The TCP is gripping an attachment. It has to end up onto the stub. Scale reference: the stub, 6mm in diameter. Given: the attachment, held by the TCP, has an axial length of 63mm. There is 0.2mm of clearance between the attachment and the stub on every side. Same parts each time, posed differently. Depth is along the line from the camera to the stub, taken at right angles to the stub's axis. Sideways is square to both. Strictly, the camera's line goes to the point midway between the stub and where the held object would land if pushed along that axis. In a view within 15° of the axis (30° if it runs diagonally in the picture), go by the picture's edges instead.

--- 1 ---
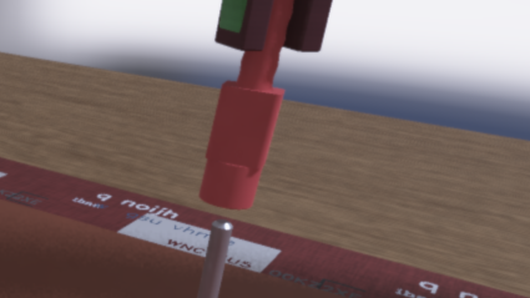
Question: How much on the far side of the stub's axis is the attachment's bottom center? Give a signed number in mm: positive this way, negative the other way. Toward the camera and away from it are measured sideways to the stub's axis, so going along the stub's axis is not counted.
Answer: 4.0

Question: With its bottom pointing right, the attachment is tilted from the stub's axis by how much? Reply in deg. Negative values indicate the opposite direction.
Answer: -2

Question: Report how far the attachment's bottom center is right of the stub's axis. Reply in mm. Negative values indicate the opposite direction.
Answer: -0.6
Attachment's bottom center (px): [225, 200]
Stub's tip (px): [223, 221]

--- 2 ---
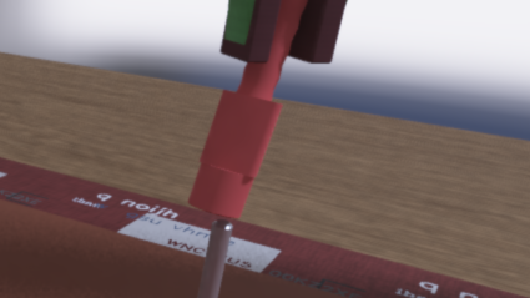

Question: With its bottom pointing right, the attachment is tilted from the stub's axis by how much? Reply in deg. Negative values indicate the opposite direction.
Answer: -8

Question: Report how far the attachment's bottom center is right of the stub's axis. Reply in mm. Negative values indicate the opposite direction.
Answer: -3.3
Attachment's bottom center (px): [213, 210]
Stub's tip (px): [223, 221]

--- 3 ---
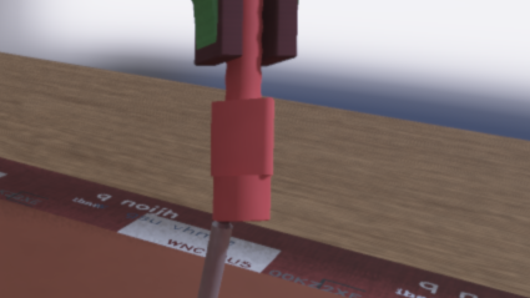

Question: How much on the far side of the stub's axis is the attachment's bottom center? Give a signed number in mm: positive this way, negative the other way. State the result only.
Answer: -3.7

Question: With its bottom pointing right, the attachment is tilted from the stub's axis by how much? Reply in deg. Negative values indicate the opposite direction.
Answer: 11

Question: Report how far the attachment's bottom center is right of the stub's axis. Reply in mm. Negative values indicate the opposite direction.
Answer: 4.8
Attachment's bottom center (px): [241, 220]
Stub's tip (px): [223, 221]

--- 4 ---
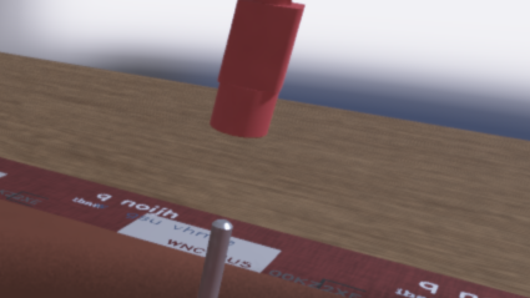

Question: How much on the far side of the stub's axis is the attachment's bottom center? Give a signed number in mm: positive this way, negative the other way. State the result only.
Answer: -0.8

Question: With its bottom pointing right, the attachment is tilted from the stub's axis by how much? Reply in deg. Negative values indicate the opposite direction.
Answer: -3

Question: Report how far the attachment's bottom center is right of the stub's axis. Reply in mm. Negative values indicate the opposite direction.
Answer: -1.1
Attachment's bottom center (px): [237, 128]
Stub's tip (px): [223, 221]

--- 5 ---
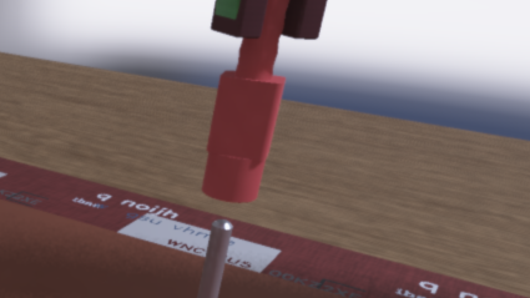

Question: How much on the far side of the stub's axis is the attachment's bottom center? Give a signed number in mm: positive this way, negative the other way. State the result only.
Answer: 0.0

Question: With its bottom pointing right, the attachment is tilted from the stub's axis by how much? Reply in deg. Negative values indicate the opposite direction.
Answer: 0

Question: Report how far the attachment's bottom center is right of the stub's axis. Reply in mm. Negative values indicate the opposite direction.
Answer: 0.0
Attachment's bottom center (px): [228, 193]
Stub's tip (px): [223, 221]

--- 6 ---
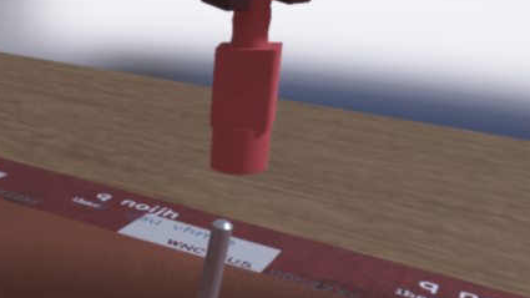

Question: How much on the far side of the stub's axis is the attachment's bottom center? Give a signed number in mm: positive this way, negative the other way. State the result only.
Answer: 1.4

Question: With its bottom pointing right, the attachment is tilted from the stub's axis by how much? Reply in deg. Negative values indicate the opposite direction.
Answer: 6

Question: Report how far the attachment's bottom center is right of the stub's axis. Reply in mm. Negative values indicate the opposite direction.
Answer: 0.9
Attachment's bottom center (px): [237, 166]
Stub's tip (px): [223, 221]

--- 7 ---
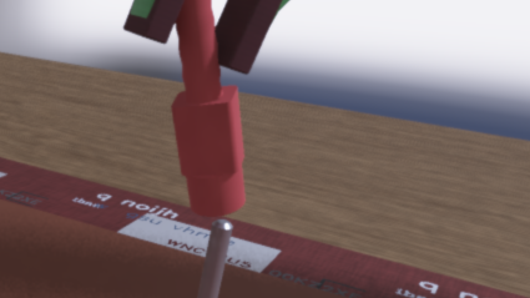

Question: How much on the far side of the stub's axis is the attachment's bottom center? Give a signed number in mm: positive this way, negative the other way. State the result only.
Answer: 0.7

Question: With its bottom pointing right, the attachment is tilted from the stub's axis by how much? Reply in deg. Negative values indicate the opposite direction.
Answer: 15

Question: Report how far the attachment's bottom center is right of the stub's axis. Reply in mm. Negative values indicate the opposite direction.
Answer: -2.5
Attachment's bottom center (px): [217, 203]
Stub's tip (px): [223, 221]
